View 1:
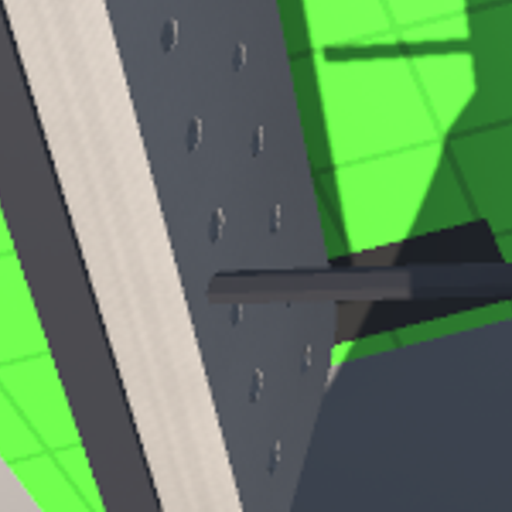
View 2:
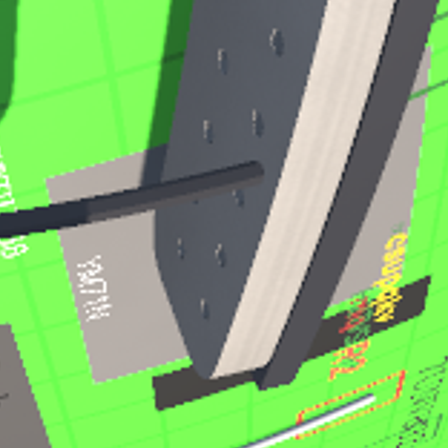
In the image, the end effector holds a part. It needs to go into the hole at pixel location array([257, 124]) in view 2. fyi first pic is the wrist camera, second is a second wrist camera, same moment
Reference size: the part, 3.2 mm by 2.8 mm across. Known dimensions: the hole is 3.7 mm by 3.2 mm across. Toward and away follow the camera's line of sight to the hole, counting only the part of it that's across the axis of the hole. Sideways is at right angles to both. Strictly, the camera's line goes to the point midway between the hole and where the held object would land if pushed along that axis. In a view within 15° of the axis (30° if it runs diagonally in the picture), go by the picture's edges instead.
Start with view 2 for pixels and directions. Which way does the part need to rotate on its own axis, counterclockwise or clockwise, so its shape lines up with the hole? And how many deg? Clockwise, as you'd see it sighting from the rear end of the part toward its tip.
Can't tell exactly from this view: somewhere between 19° clockwise and 10° counterclockwise. A closer look or another angle would help.
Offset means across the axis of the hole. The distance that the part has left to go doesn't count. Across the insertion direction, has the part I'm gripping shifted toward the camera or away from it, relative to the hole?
It has shifted toward the camera.
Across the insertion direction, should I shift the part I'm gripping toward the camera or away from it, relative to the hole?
I should shift it away from the camera.
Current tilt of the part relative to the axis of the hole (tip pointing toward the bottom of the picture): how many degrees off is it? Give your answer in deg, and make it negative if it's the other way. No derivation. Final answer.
-3
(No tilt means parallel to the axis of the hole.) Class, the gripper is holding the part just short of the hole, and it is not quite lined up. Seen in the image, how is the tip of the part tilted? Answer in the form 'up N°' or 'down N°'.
up 3°
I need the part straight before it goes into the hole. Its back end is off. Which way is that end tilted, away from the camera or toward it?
Toward the camera.
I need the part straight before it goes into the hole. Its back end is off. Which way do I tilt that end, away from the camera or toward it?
Away from the camera.
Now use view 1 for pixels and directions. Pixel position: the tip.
(212, 287)
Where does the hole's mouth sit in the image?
(216, 225)
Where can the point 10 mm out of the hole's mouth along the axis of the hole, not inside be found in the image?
(300, 218)
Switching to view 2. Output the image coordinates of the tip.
(259, 171)
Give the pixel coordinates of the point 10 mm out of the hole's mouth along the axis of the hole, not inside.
(185, 137)
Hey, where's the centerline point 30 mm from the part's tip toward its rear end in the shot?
(21, 222)
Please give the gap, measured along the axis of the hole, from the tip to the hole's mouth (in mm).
3.0 mm
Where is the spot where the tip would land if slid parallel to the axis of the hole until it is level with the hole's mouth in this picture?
(281, 167)
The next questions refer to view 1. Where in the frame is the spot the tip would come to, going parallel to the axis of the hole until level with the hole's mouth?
(185, 290)
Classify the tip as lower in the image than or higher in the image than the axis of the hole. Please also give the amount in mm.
lower, 6.3 mm
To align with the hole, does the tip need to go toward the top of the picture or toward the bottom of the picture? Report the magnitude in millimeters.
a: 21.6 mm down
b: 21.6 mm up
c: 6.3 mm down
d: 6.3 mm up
d
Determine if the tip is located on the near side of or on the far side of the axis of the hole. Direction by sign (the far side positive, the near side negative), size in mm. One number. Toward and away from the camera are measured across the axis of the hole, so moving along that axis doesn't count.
-5.5
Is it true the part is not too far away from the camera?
Yes
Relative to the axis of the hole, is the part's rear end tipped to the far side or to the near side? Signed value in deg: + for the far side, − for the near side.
-3
